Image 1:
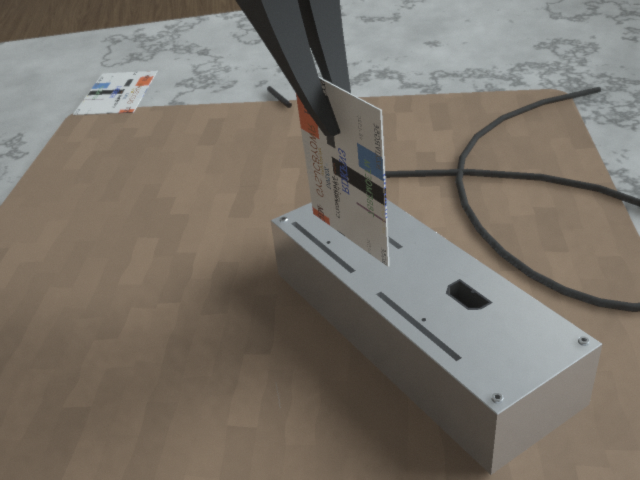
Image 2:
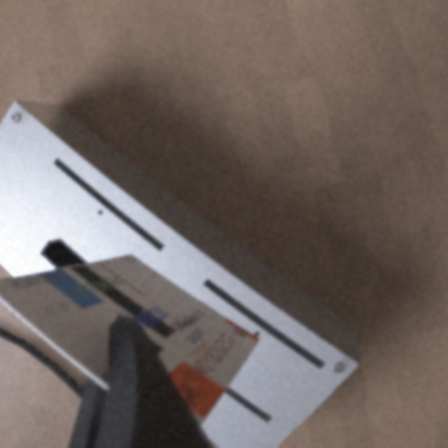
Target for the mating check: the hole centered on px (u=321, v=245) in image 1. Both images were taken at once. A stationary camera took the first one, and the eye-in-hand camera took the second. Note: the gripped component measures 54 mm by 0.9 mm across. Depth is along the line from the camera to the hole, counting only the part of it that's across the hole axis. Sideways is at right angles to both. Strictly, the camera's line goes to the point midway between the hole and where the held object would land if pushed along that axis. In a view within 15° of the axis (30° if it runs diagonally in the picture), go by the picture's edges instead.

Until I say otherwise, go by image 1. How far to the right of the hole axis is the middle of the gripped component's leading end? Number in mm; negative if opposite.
14
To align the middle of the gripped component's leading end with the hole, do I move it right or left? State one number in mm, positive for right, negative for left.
-14
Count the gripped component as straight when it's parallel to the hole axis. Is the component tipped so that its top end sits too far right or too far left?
left
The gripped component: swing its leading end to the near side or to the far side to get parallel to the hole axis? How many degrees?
7° to the near side
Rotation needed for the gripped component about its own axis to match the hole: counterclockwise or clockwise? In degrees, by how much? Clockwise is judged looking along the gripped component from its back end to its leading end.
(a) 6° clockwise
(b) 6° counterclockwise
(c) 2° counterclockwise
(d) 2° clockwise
a
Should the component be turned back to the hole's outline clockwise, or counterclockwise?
clockwise
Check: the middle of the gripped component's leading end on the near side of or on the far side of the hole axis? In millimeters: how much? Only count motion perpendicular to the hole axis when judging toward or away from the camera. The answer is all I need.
23 mm to the near side
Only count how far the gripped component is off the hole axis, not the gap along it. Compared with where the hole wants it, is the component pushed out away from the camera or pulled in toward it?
Pulled in
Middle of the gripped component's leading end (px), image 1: x=349, y=239
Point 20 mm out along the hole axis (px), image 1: x=318, y=214
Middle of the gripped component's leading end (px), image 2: x=193, y=297
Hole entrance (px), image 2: x=264, y=325
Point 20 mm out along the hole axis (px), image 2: x=256, y=344
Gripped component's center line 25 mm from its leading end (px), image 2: x=170, y=310
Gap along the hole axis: 20 mm
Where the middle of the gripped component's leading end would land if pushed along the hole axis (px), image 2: x=206, y=281
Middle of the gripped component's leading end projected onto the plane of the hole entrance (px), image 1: x=351, y=271
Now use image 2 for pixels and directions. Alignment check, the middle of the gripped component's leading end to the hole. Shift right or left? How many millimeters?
27 mm right
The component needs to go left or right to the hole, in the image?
Right
